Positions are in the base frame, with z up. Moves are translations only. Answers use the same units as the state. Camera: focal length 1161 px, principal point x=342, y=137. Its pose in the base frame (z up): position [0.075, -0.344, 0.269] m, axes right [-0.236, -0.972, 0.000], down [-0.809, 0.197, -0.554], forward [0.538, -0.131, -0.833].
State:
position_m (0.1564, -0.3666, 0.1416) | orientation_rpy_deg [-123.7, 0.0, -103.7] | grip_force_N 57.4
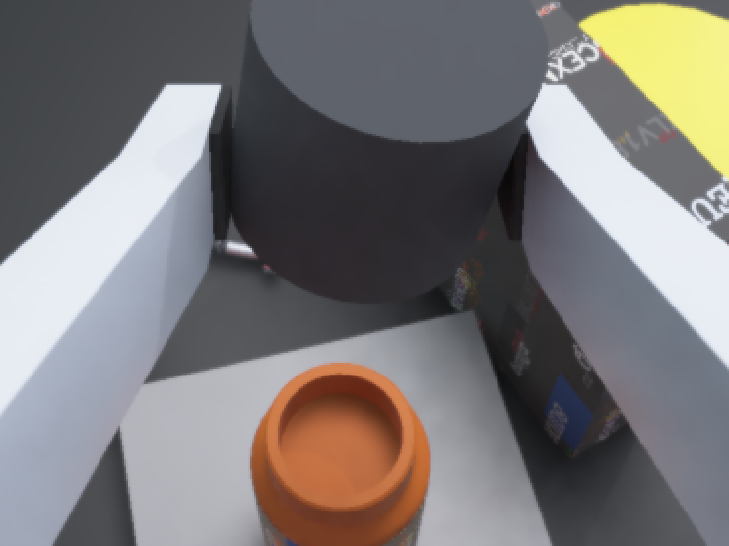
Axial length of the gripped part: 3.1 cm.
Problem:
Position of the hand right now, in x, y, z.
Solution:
(0.1564, -0.3666, 0.1416)
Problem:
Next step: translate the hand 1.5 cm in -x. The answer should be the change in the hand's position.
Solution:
(-0.0150, 0.0000, 0.0000)
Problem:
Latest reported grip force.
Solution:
57.4 N
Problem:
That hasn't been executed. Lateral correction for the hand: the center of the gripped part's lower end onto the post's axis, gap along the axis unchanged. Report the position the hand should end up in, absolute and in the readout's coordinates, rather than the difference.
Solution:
(0.1530, -0.3637, 0.1416)
